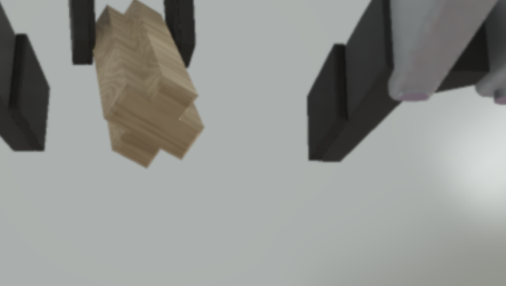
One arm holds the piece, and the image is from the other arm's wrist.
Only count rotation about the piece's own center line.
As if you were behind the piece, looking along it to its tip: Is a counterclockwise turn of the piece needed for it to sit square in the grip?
No
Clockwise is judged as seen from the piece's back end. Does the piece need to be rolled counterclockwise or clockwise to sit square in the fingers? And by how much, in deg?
Clockwise, 29°
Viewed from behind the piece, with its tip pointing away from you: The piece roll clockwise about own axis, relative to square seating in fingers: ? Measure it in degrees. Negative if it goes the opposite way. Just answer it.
-29
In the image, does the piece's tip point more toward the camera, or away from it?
Toward
